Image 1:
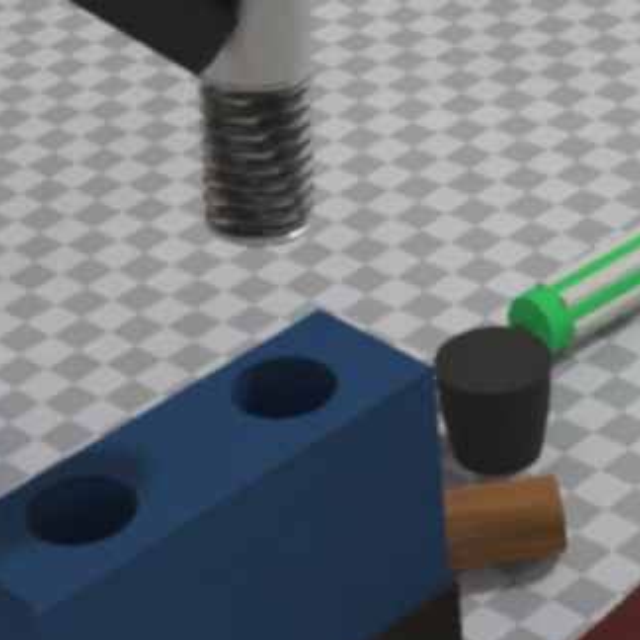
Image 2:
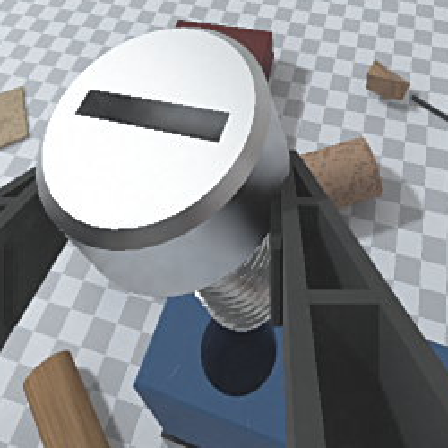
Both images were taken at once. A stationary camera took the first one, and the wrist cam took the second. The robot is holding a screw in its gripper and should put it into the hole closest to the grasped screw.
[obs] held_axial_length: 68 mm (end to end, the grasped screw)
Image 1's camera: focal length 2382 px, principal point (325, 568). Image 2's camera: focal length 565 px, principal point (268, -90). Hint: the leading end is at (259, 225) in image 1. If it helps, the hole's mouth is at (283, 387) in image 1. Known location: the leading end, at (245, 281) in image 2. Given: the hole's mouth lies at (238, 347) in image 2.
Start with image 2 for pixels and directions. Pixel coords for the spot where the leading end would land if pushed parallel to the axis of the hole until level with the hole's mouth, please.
(256, 336)
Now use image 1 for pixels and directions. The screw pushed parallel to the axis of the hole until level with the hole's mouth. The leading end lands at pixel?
(281, 403)
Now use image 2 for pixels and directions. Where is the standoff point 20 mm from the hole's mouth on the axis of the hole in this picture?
(232, 321)
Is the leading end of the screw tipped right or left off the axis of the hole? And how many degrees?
Right, 8 degrees
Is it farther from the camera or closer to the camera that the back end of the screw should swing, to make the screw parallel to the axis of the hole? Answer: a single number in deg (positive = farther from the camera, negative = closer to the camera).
-3
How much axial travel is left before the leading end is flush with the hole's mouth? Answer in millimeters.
38.5 mm
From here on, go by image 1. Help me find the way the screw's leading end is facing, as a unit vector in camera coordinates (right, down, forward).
[0.01, 0.85, 0.53]
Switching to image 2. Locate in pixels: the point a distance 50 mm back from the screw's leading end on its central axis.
(182, 170)
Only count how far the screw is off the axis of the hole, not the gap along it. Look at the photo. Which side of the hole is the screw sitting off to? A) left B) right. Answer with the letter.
B
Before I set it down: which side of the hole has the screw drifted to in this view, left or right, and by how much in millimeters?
Right, 5.1 millimeters
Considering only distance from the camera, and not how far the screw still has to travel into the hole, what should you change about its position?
Move it closer to the camera
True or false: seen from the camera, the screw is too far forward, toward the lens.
False
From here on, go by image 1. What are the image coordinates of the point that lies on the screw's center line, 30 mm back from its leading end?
(254, 62)
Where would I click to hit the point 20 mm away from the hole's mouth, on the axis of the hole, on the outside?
(272, 297)
